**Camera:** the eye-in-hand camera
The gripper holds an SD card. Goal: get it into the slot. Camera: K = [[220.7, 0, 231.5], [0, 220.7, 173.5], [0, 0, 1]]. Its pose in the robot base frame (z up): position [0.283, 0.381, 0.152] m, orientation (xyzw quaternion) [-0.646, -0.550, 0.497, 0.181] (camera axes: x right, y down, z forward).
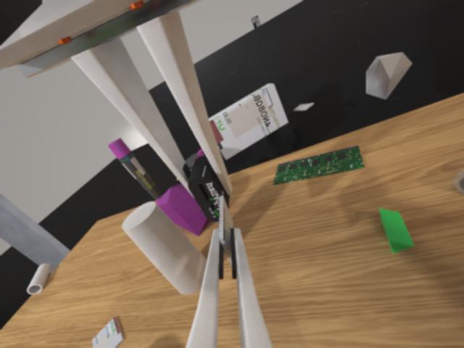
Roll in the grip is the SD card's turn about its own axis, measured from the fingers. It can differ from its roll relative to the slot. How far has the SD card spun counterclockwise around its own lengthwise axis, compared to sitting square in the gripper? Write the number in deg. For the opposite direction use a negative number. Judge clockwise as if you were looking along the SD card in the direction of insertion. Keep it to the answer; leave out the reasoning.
15

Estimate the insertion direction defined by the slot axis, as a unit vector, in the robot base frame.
[-0.99, -0.01, 0.10]

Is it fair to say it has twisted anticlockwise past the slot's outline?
No

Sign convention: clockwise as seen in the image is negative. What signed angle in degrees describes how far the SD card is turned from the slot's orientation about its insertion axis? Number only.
-5

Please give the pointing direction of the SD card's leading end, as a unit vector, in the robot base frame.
[-0.99, -0.10, 0.10]
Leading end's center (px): [226, 209]
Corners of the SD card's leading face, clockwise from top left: [219, 196], [223, 195], [233, 222], [229, 222]
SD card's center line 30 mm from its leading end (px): [227, 249]
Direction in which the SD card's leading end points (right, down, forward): [-0.03, -0.57, 0.82]
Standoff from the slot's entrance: 9.3 mm
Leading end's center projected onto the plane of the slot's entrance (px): [227, 199]
